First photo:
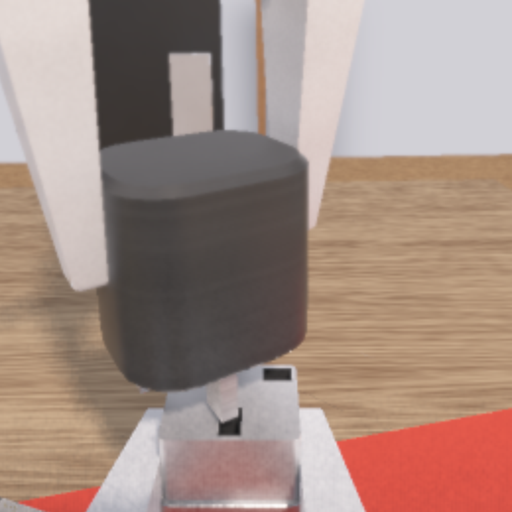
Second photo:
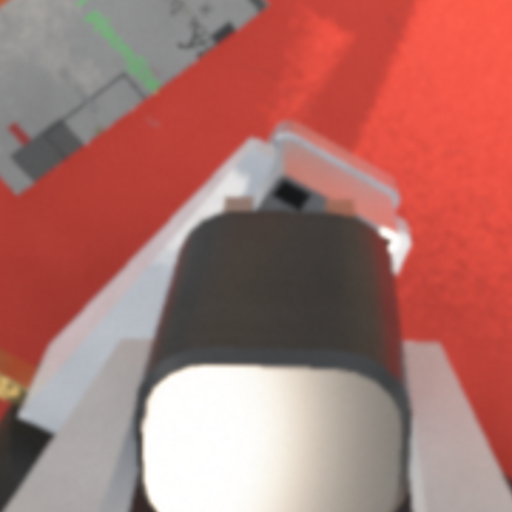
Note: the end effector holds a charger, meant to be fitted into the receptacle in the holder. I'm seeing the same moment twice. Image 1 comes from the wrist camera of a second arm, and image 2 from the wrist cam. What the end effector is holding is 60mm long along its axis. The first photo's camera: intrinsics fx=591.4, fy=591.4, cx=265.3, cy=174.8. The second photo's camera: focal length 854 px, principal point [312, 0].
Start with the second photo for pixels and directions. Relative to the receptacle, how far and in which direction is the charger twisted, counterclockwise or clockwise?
It's twisted 31° counterclockwise.
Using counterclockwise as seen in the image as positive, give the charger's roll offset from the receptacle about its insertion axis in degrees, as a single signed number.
31
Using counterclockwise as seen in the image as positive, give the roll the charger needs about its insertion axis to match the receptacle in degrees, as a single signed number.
-31
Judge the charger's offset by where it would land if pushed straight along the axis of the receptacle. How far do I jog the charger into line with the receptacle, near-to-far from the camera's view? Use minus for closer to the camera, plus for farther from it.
+2.9 mm
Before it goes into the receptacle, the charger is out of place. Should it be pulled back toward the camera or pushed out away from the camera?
Pushed out
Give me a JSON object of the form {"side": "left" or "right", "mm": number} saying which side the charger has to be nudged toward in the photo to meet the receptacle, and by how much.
{"side": "right", "mm": 5.0}
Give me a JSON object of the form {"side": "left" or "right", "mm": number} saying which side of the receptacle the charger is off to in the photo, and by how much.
{"side": "left", "mm": 5.0}
